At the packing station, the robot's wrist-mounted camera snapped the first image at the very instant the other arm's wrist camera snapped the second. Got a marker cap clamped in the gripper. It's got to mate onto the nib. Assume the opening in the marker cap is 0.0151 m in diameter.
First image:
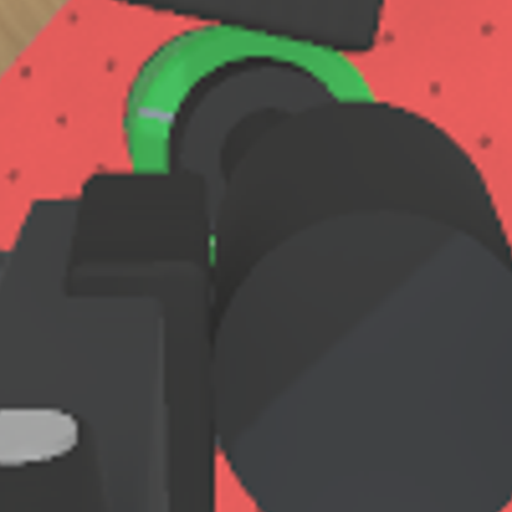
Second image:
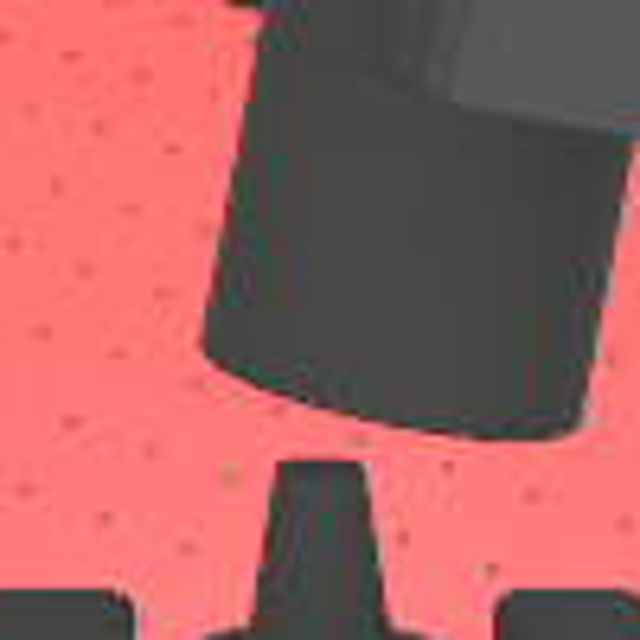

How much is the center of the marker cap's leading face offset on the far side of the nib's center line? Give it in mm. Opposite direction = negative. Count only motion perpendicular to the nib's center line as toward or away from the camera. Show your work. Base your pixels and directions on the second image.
Leading end at (388, 387), nib at (319, 466)
Gap along the axis ≈ 2.4 mm
Pushed straight on, it lands at (388, 439)
Its miss has a component of 28.6 px to the far side
Scale that way ≈ 4.9 px/mm
Offset = 28.6 / 4.9 = 5.8 mm
Final answer: 5.8
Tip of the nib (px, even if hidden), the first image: (278, 165)
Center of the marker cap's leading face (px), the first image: (356, 242)
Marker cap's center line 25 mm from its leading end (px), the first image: (377, 365)
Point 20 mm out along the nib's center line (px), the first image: (300, 182)
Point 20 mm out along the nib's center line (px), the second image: (319, 17)
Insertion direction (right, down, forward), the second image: [0.00, 1.00, 0.00]
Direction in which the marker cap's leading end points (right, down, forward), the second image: [-0.19, 0.98, 0.01]
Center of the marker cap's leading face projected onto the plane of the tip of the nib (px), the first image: (352, 240)
